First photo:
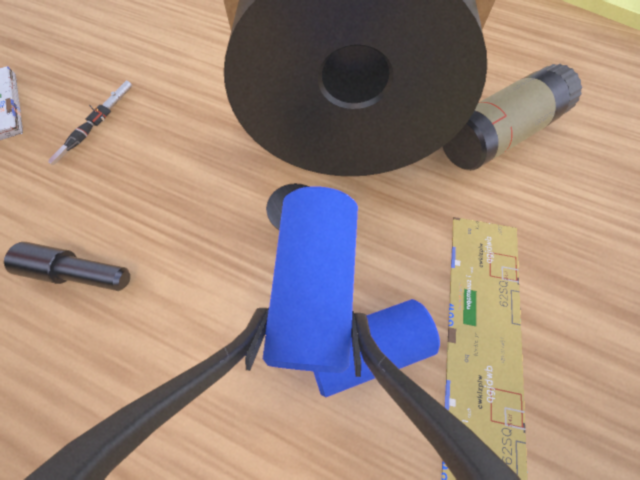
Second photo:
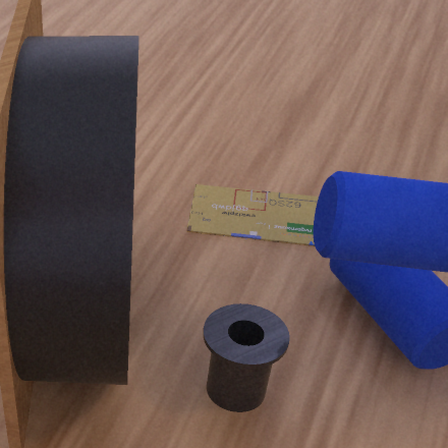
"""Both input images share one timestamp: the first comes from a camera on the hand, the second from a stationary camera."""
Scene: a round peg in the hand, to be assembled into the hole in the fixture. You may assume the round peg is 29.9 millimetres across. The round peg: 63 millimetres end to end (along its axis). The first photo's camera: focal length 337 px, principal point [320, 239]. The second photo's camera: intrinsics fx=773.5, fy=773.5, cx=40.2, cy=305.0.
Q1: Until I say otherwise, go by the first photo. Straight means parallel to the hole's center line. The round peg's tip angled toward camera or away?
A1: toward
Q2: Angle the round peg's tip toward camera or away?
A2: away
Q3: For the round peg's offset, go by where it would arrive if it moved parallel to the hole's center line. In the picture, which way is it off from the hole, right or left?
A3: left
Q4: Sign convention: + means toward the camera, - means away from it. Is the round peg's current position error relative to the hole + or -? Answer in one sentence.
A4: The error is -.
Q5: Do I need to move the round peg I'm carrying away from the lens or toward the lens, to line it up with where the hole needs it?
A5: I need to move it toward the lens.
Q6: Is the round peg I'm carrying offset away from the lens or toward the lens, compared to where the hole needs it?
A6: It's offset away from the lens.
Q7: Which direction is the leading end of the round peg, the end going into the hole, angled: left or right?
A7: right
